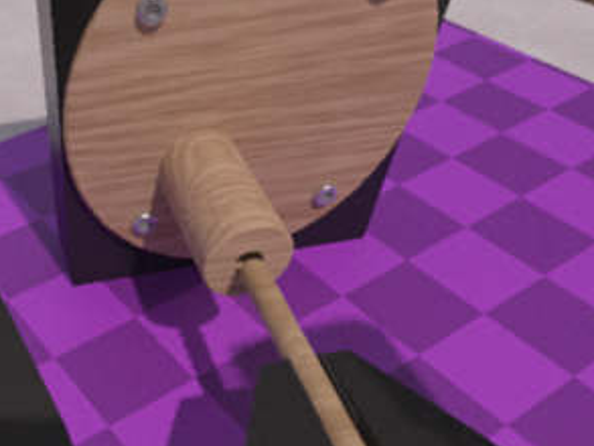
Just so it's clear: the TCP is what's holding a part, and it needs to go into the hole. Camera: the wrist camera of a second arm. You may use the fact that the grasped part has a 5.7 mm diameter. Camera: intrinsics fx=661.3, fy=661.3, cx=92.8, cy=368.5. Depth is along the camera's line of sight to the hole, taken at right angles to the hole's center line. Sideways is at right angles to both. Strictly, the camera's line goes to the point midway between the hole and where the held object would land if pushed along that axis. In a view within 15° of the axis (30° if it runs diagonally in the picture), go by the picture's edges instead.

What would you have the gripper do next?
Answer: It's lined up and straight, so push it straight in.

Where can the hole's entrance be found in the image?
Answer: (248, 263)

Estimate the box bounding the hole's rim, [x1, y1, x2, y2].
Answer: [233, 251, 264, 275]

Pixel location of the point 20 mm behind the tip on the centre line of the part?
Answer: (284, 331)

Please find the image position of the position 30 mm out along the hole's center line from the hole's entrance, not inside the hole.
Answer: (304, 370)

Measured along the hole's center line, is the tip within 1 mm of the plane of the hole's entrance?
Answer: Yes

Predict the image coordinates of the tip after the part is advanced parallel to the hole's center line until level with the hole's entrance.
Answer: (248, 263)
